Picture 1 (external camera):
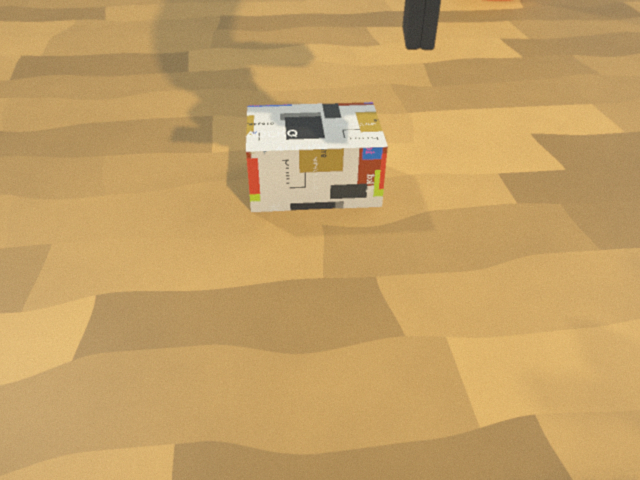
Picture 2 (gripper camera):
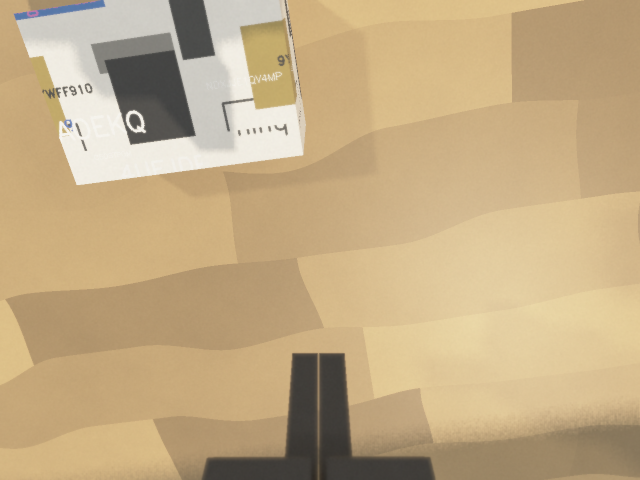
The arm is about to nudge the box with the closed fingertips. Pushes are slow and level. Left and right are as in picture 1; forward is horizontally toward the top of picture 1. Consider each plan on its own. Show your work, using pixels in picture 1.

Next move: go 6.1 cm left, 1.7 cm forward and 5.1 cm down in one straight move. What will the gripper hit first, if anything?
Path of the gripper's tip: (417, 39) to (268, 134)
Height above the table: 10.3 cm to 5.2 cm
Nothing is in the way.
Answer: Nothing

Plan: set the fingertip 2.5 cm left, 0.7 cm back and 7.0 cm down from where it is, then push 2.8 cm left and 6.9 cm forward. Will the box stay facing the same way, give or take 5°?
Center of mass: (313, 155)
Path: (346, 198) to (289, 124)
Looking along the push, its line passes 0.9 cm left of the center of mass.
Pushing on the left turns it clockwise.
Answer: No

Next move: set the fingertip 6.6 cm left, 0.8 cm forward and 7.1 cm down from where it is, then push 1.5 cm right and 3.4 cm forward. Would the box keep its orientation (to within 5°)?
Center of mass: (313, 155)
Path: (258, 180) to (292, 143)
Looking along the push, its line passes 0.6 cm left of the center of mass.
Pushing on the left turns it clockwise.
Answer: No.

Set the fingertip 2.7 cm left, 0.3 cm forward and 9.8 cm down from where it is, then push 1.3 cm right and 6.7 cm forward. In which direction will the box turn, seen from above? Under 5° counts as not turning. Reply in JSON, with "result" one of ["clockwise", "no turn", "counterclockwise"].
Center of mass: (313, 155)
Path: (339, 232) to (359, 160)
Looking along the push, its line passes 2.3 cm right of the center of mass.
Pushing on the right turns it counterclockwise.
Answer: {"result": "counterclockwise"}

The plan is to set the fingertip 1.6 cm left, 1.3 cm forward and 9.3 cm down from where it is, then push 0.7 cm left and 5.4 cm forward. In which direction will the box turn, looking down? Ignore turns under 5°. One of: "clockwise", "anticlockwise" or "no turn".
Center of mass: (313, 155)
Path: (360, 211) to (343, 154)
Looking along the push, its line passes 1.9 cm right of the center of mass.
Pushing on the right turns it counterclockwise.
Answer: anticlockwise

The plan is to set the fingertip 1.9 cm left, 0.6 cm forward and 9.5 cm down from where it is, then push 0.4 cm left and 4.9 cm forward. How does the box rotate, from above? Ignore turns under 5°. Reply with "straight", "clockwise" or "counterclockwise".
Center of mass: (313, 155)
Path: (354, 224) to (343, 170)
Looking along the push, its line passes 1.7 cm right of the center of mass.
Pushing on the right turns it counterclockwise.
Answer: counterclockwise

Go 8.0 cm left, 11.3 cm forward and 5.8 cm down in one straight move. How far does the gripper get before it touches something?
Path of the gripper's tip: (417, 39) to (248, 64)
Height above the table: 10.3 cm to 4.5 cm
Nothing is in the way.
Answer: All the way
